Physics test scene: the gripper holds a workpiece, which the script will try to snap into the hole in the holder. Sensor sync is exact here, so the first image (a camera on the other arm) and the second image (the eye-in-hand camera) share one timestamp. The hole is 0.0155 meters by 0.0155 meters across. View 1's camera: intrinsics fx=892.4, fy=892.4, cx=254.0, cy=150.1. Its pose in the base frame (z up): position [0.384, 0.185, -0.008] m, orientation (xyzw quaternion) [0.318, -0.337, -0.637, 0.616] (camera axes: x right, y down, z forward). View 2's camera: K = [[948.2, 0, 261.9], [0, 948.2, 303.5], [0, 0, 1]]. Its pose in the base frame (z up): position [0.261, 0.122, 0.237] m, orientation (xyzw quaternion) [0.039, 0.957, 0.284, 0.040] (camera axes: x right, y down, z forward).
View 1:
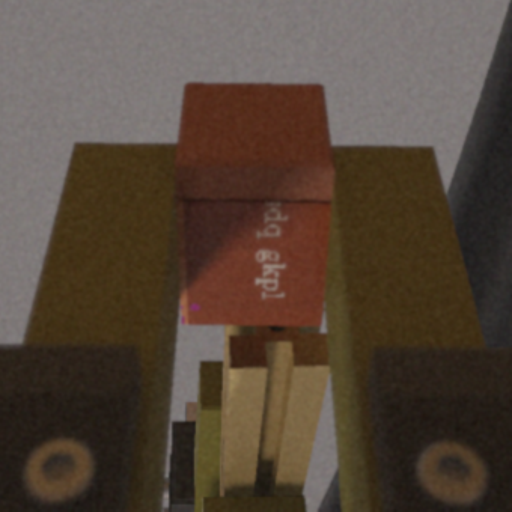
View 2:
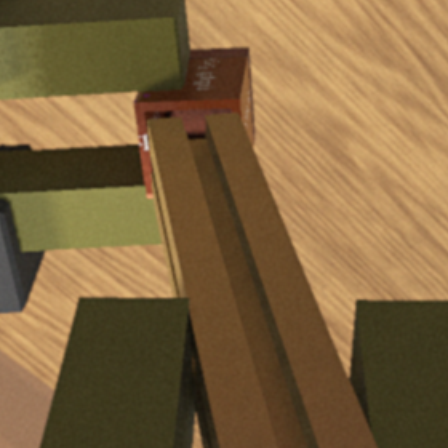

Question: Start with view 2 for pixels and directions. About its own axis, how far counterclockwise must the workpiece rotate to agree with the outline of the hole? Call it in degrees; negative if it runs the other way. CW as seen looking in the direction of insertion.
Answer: 4
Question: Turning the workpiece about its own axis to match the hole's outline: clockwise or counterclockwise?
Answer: counterclockwise
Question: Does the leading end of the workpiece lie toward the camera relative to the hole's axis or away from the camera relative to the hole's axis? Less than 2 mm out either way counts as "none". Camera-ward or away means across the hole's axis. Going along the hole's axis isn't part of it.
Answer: toward
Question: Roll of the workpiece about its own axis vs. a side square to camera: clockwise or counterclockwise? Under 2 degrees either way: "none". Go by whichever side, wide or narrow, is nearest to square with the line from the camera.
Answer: clockwise
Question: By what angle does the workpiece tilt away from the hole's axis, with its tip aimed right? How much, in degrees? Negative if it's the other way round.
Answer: -13
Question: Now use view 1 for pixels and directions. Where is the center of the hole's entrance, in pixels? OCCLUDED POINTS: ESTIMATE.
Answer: (251, 277)
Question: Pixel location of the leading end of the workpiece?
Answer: (276, 322)
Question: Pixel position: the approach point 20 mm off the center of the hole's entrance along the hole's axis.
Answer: (250, 371)
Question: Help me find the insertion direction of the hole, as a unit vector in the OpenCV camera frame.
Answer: [0.01, -0.82, -0.57]
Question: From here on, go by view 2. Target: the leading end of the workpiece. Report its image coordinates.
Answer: (195, 157)
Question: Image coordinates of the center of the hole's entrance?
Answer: (192, 150)
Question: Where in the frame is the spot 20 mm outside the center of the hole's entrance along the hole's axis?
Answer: (178, 203)
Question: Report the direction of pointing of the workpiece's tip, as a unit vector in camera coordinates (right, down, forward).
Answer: [-0.19, -0.57, 0.80]
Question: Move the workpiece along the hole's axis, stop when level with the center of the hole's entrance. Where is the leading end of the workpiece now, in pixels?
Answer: (201, 129)
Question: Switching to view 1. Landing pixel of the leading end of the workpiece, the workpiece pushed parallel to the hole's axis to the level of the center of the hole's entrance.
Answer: (279, 266)
